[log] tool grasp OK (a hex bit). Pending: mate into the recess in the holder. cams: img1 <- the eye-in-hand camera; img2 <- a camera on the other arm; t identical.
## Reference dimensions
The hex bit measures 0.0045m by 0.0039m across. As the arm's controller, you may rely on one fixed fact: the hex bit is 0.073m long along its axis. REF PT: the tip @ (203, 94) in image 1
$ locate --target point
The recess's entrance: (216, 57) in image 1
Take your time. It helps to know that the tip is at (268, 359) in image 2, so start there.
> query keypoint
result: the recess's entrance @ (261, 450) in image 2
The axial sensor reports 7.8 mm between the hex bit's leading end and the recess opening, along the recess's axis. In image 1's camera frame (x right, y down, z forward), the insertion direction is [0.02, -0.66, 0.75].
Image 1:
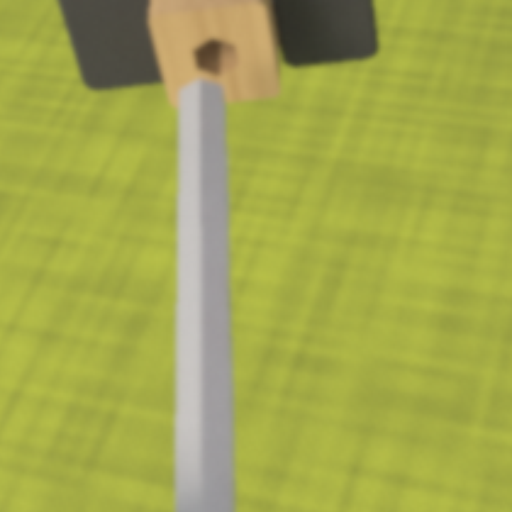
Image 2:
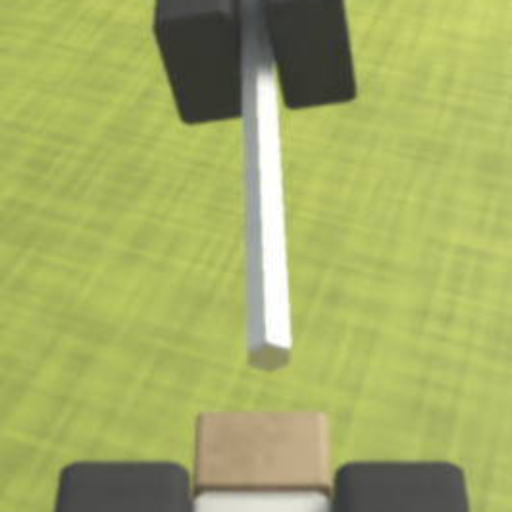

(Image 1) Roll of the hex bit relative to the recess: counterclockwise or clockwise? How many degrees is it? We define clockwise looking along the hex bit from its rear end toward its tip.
clockwise, 3°
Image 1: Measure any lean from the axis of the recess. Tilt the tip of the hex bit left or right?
Right
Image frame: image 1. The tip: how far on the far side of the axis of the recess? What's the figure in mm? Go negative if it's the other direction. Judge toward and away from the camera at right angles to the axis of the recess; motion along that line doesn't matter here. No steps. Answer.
-2.0
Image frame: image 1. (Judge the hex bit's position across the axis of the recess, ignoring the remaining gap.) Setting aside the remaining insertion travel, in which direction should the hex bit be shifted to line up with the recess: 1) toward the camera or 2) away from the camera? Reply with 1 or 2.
2
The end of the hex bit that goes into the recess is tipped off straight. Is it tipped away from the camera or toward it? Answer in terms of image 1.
toward
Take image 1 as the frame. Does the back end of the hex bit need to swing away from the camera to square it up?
No
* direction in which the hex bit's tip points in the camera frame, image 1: [-0.01, -0.69, 0.72]
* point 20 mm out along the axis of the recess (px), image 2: (261, 271)
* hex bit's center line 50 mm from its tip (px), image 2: (257, 48)
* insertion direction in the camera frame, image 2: [0.00, 0.64, -0.77]
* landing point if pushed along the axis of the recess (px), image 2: (269, 436)
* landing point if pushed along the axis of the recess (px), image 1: (205, 40)
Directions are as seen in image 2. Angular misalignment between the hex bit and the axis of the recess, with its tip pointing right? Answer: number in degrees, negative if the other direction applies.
1
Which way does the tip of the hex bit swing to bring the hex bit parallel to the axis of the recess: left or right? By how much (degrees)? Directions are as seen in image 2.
left, 1°
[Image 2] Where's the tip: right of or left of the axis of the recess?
right
